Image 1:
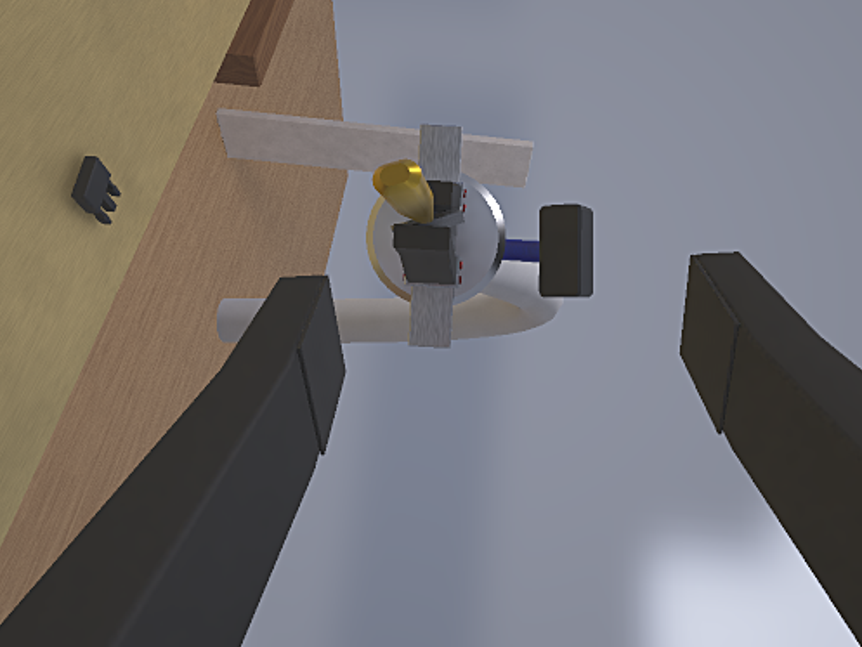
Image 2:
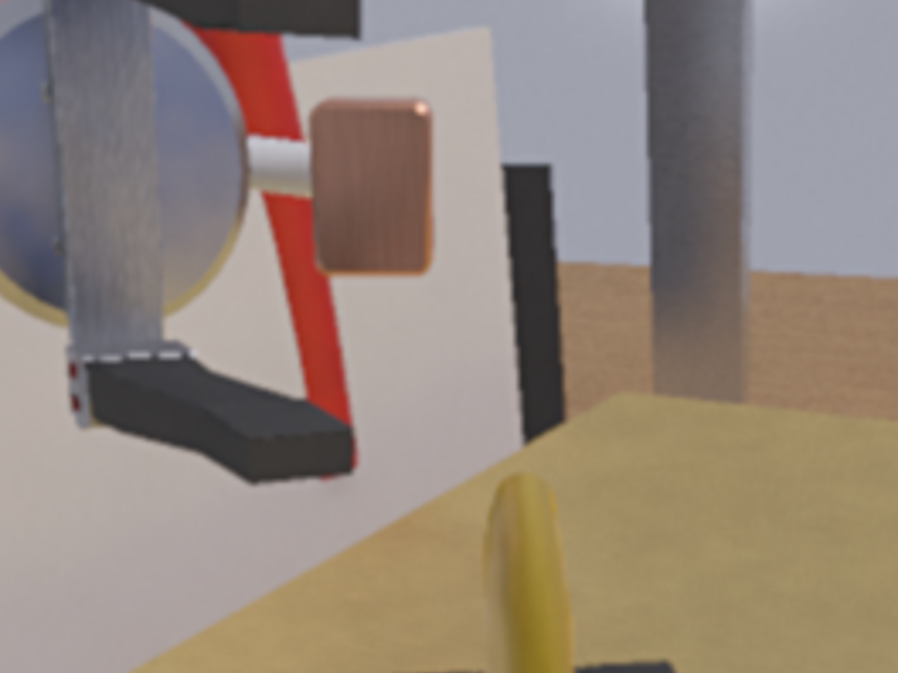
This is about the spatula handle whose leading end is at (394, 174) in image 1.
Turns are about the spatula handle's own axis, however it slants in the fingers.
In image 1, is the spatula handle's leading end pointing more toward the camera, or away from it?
Toward
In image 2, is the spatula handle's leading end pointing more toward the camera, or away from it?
Away
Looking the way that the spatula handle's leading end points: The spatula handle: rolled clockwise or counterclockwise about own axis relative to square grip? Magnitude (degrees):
Clockwise, 20°
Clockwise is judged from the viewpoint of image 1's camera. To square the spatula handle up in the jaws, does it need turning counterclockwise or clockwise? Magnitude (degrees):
Clockwise, 20°
